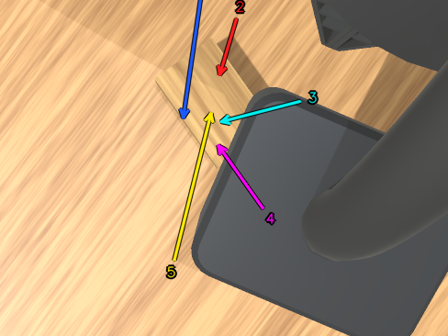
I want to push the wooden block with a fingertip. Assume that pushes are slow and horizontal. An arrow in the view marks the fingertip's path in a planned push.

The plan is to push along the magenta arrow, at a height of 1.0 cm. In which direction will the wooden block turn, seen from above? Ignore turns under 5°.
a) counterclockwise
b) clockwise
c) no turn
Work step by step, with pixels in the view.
The push goes from (262, 208) to (218, 145).
In the view, it goes mostly up.
The center of mass is at (214, 105).
The push's line passes left of the center of mass.
Pushing up, left of the center of mass, turns it clockwise.
Answer: b
